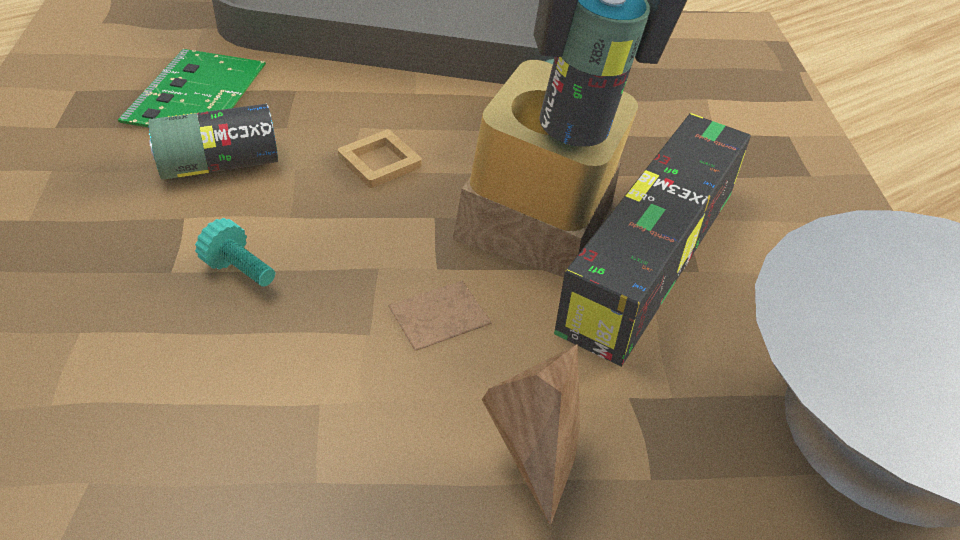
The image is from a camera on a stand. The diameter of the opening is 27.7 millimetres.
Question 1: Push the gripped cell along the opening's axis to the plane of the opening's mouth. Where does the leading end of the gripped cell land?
[572, 132]

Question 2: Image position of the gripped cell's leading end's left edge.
[539, 115]

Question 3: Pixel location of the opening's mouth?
[547, 112]

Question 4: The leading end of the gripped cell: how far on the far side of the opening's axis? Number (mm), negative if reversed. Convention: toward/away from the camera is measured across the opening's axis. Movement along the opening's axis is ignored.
-8

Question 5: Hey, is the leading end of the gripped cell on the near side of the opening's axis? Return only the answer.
Yes

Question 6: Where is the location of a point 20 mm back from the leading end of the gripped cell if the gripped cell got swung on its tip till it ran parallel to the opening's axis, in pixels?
[587, 78]

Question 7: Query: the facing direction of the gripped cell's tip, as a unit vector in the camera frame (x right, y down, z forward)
[-0.15, 0.67, 0.72]

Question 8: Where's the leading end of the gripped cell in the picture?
[574, 124]

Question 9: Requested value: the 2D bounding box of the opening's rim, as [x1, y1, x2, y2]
[511, 90, 583, 135]

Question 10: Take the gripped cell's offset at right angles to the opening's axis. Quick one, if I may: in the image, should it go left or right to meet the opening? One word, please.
left

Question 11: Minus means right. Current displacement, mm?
-11 mm

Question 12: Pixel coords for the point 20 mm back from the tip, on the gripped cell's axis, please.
[587, 78]

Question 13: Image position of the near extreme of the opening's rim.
[541, 133]
